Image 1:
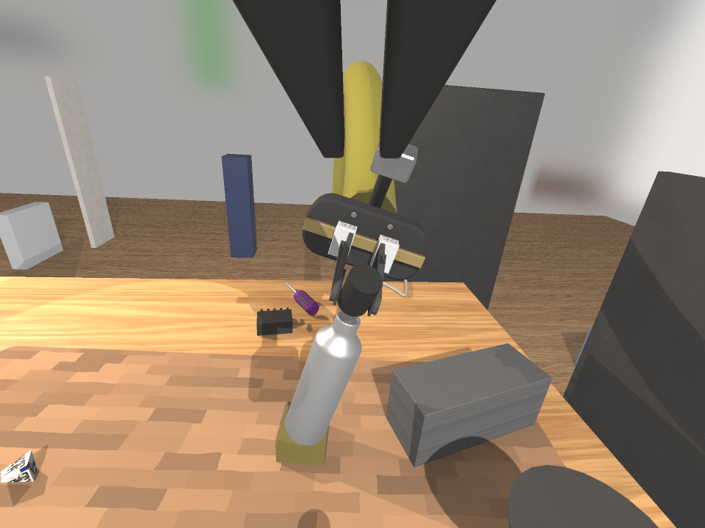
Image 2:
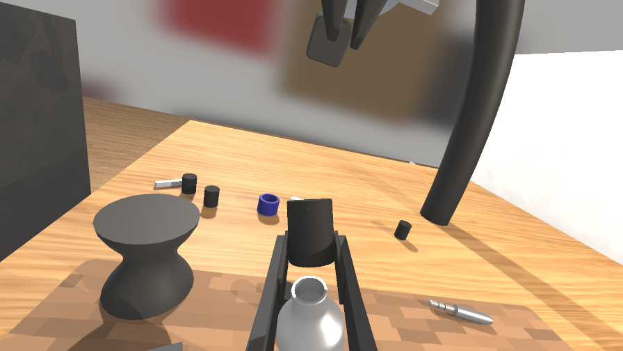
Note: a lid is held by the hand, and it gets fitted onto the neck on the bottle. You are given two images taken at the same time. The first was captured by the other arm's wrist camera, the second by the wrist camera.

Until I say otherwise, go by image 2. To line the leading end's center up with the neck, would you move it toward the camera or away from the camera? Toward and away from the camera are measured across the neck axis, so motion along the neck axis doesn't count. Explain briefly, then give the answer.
Image 2: leading end at (312, 260), neck at (309, 289)
Image 1: leading end at (352, 302), neck at (348, 317)
Let g be the gap along the axis, d the offset away from image 2's camera, and s the offset to the right in image 2
s ≈ 1.6 mm
In image 2 it looks 11.4 mm out along the axis: 0.68 g + 0.73 d - 0.01 s = 11.4
In image 1 it looks 9.6 mm out along the axis: 0.85 g - 0.53 d - 0.07 s = 9.6
Solving: g = 13.4 mm, d = 3.2 mm
Answer: Toward
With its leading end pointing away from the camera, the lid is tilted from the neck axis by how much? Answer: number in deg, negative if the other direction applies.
-26
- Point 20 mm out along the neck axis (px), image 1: (359, 292)
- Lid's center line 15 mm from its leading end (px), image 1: (359, 289)
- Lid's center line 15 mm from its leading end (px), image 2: (310, 226)
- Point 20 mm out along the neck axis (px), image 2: (308, 253)
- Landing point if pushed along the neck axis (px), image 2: (312, 283)
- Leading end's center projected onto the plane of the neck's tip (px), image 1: (346, 319)
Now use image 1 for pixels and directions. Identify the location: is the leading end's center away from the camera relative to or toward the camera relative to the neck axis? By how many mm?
Toward, 3.3 mm
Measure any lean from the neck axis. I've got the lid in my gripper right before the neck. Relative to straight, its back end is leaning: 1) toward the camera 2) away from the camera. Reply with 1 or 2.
1
